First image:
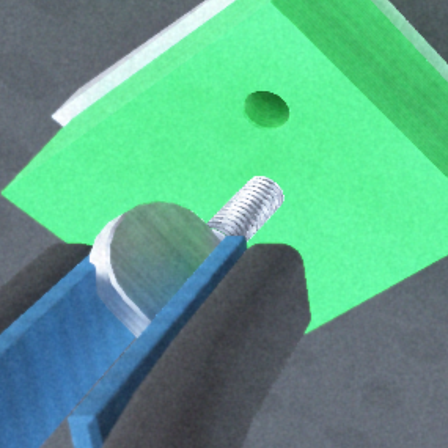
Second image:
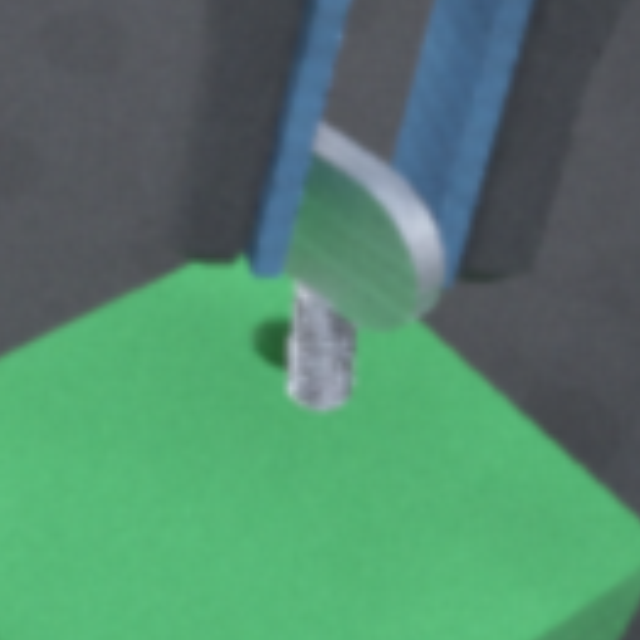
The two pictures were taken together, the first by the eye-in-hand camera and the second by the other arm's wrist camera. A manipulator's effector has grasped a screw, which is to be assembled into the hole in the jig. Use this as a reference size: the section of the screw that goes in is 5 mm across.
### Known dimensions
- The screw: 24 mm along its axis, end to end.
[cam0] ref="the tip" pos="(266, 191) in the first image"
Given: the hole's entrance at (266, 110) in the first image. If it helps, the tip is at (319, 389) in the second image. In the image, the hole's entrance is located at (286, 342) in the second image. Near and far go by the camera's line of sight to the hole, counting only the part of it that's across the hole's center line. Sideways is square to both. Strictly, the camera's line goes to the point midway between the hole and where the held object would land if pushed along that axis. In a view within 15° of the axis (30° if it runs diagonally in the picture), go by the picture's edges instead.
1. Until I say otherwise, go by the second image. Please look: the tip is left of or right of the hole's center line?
right
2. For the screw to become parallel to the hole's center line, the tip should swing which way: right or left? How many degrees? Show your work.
Tip at (319, 389)
20 mm back along its center line: (336, 190)
If it were straight, that would be at (392, 203)
The difference has a component of 56.2 px left
At about 14.14 px/mm, that's 56.2 / 14.14 = 4.0 mm
Its tail end leans asin(4.0 / 20) = 12° that way, so its tip points right
Answer: 12° left
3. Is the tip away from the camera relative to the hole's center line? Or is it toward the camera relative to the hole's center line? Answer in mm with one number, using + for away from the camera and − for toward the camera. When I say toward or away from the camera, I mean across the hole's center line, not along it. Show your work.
The second image: tip at (319, 389), hole at (286, 342)
The first image: tip at (266, 191), hole at (266, 110)
Let g be the gap along the axis, d the offset away from the second image's camera, and s the offset to the right in the second image
s ≈ 3.7 mm
In the second image it looks -2.4 mm out along the axis: 0.72 g + 0.69 d - 0.01 s = -2.4
In the first image it looks 8.6 mm out along the axis: 0.64 g - 0.75 d - 0.15 s = 8.6
Solving: g = 4.6 mm, d = -8.3 mm
Answer: -8.3
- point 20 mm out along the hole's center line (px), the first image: (198, 217)
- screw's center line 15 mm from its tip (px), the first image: (192, 268)
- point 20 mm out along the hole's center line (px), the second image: (352, 163)
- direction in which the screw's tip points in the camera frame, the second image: [0.02, 0.81, 0.59]
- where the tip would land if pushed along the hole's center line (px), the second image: (304, 429)
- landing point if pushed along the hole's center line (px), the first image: (279, 168)
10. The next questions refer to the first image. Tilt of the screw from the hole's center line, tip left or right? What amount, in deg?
11° right
